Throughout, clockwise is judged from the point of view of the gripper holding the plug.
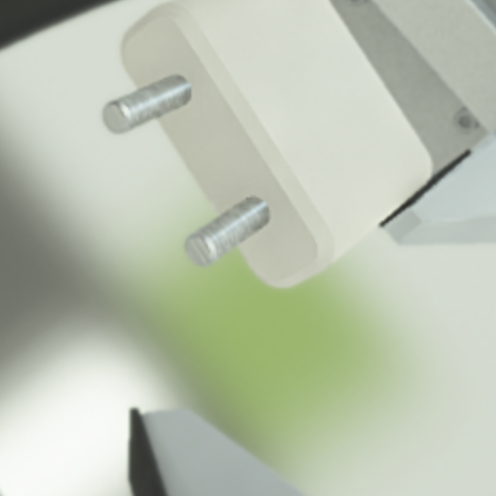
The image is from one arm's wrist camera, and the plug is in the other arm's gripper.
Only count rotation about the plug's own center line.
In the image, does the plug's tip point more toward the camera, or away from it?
toward
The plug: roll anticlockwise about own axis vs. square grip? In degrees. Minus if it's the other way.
8
